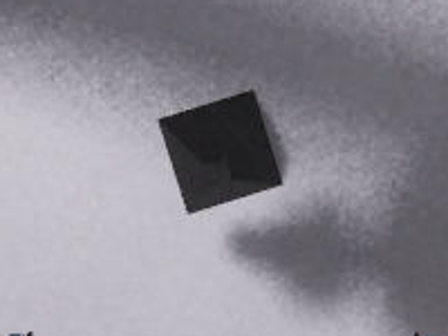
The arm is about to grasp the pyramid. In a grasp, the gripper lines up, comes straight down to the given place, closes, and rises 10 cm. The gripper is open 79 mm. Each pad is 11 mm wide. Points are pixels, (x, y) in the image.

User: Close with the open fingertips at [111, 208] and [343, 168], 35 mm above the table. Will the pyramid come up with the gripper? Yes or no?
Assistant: Yes
